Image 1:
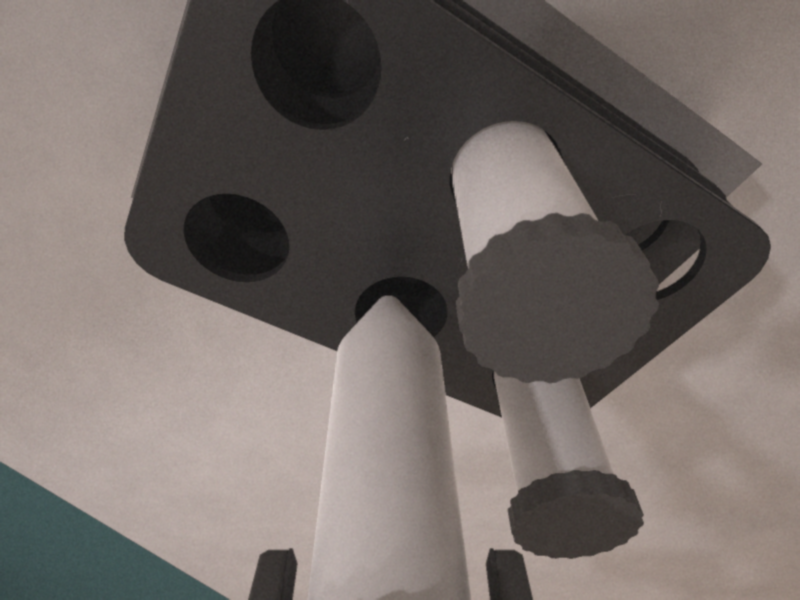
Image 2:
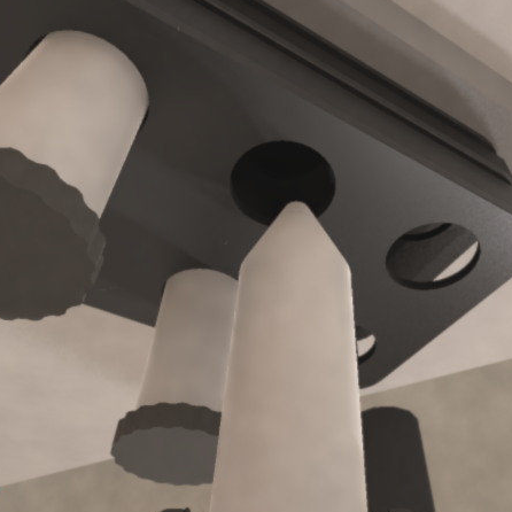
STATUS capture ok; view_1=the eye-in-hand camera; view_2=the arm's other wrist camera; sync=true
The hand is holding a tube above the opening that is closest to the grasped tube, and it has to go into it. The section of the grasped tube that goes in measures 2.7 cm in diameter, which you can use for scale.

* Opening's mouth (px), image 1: (401, 314)
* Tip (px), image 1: (388, 305)
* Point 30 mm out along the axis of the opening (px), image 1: (401, 387)
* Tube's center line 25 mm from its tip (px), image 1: (388, 361)
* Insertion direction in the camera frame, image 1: [0.00, -0.63, 0.78]
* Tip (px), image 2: (296, 211)
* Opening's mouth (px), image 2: (282, 187)
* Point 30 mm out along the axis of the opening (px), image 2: (280, 264)
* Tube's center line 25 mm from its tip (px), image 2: (294, 280)
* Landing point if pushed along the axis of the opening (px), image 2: (296, 204)
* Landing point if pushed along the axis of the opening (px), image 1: (388, 299)

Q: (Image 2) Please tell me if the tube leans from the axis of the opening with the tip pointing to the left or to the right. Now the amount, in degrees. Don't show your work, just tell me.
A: 1° right

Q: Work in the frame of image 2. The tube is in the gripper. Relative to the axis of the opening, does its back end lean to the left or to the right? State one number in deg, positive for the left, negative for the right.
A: 1

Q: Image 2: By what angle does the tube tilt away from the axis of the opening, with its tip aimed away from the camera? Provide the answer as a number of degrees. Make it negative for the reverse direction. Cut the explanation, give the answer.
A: -3

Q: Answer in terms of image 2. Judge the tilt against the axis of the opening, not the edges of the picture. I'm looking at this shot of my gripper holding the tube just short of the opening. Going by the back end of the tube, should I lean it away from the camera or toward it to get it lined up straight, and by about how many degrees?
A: Toward the camera, 3°

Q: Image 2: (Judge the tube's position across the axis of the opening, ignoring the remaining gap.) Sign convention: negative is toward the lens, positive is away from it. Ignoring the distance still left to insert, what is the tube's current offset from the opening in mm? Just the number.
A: 5.9

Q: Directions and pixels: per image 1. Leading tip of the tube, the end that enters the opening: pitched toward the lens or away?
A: Away

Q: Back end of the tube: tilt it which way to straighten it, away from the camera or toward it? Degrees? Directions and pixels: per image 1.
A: Away from the camera, 3°

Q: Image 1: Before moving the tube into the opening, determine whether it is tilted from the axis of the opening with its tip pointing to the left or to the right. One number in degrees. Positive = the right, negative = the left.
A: -1

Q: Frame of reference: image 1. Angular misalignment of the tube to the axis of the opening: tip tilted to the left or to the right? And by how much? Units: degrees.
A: 1° left
